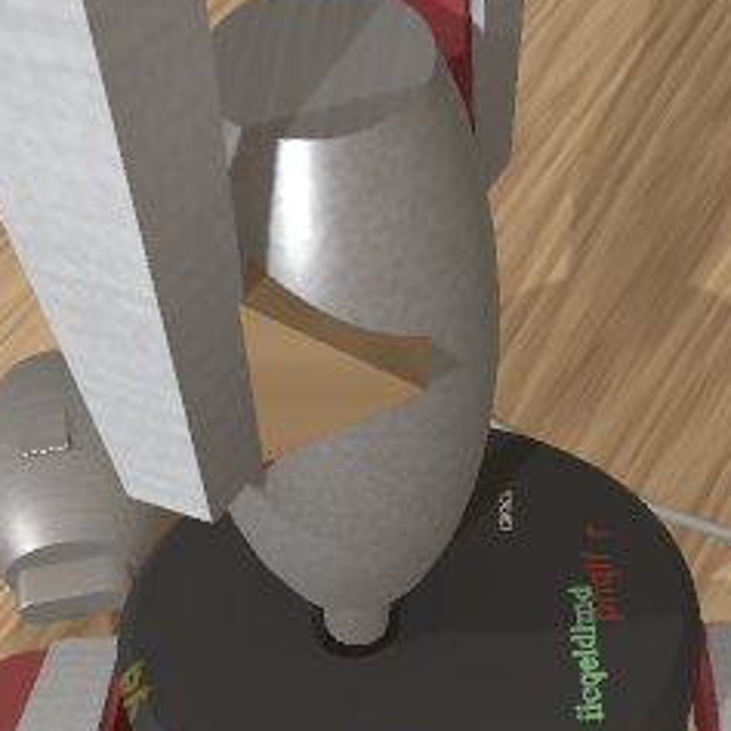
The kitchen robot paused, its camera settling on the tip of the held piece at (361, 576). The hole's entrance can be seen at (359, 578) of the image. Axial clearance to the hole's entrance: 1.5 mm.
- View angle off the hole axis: 44°
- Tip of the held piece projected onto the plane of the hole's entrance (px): (363, 587)
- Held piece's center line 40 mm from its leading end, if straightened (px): (307, 180)

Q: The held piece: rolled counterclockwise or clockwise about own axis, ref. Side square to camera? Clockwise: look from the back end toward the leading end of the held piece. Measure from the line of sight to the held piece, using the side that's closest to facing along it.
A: Clockwise

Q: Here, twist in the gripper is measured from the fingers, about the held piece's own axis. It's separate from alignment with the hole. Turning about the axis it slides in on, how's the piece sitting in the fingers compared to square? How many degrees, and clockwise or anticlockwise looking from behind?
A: 24 degrees anticlockwise

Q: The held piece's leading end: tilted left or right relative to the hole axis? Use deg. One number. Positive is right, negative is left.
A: -2

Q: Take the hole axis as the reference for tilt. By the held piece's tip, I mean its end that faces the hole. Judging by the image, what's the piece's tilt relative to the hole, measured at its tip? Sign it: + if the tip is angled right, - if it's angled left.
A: -2°

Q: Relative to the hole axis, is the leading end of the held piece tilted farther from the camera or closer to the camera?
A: Farther

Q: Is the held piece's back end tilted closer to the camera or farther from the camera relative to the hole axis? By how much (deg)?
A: Closer, 2°

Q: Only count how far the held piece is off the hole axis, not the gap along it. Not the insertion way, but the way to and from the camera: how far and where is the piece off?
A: 1.2 mm too close to the camera

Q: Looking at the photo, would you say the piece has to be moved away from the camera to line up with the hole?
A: Yes
